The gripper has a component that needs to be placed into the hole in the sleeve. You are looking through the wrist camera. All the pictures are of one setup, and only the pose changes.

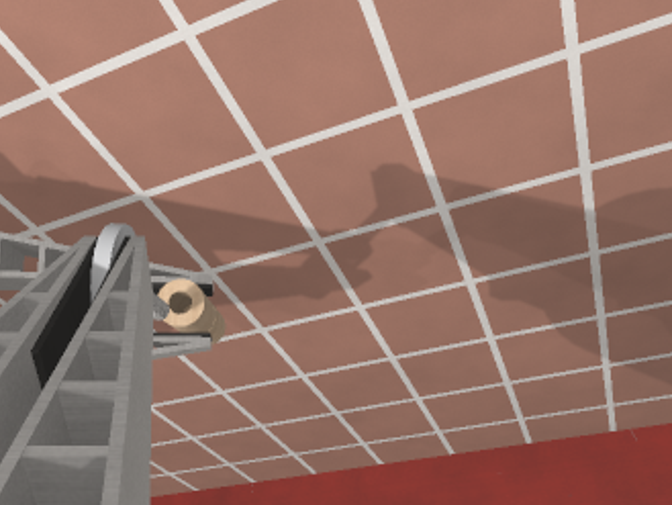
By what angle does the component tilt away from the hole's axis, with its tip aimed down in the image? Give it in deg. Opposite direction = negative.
0

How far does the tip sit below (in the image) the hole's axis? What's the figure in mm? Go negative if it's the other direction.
3.9
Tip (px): [159, 310]
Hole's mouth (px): [180, 302]
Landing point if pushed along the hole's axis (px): [166, 315]
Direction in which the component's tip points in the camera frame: [0.01, 0.18, 0.98]

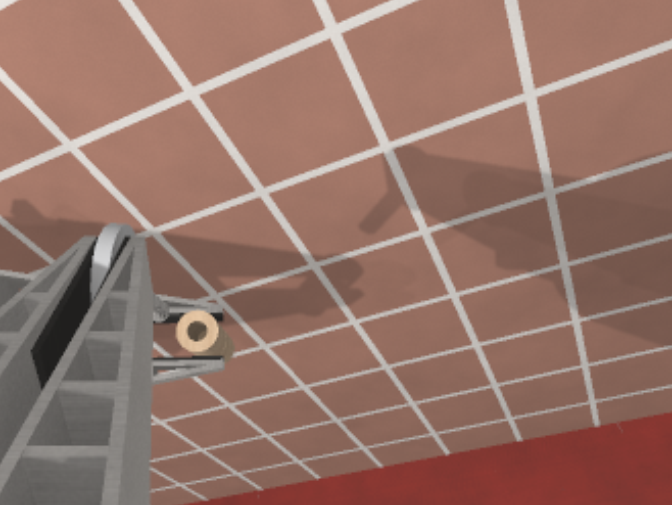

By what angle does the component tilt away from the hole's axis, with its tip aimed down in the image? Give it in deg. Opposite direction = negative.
0

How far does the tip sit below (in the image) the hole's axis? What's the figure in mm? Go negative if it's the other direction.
0.1
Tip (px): [159, 312]
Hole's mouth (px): [197, 330]
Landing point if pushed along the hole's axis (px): [184, 331]
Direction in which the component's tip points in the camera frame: [0.01, 0.20, 0.98]

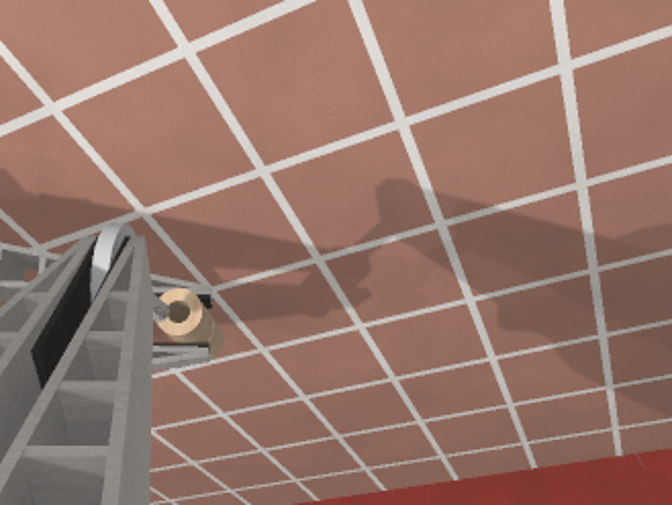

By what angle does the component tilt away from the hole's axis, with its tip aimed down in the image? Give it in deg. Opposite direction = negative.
-2

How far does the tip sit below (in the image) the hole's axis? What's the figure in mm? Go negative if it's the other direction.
2.5
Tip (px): [159, 312]
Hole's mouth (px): [178, 311]
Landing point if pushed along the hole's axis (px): [167, 319]
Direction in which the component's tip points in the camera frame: [0.01, 0.20, 0.98]

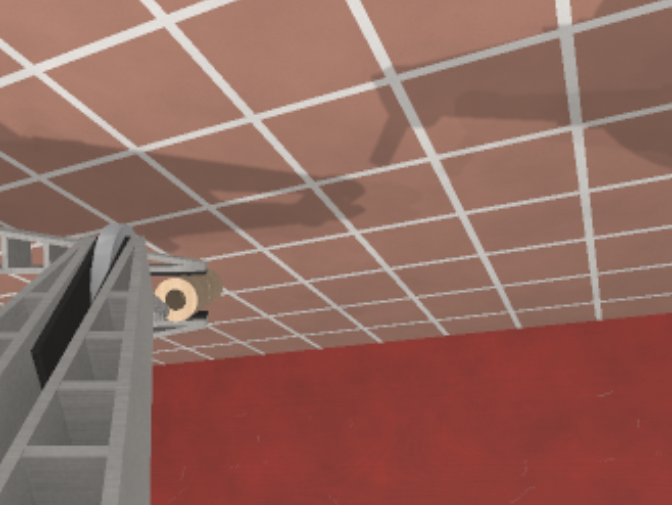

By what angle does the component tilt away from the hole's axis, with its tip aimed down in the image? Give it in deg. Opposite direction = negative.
17

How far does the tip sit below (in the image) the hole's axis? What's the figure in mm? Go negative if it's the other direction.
0.3
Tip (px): [159, 312]
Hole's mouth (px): [175, 299]
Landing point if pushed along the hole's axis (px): [182, 300]
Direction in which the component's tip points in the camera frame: [0.01, 0.20, 0.98]
